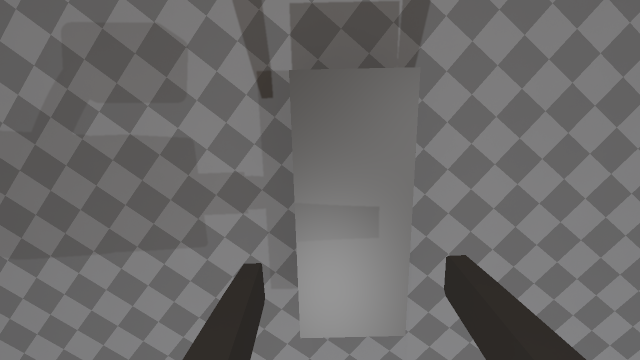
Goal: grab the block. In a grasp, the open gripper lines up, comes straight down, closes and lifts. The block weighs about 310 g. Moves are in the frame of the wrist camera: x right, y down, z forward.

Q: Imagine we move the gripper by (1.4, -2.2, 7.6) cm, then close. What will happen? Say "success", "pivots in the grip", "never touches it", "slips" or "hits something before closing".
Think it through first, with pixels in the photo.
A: Open fingertips: (312, 200) and (418, 196)
Their height above the table: 1.4 cm
Way in: a finger hits the block at (302, 235).
Answer: hits something before closing

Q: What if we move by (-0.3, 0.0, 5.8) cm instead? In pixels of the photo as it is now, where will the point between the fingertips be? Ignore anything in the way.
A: (336, 243)

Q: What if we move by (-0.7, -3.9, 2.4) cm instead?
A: (331, 163)

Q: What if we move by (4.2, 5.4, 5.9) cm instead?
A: (423, 347)

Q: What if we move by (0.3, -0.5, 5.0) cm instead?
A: (349, 236)

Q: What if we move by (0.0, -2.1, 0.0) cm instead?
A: (352, 215)

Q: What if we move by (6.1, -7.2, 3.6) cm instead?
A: (481, 92)

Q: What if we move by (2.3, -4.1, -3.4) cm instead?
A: (468, 142)
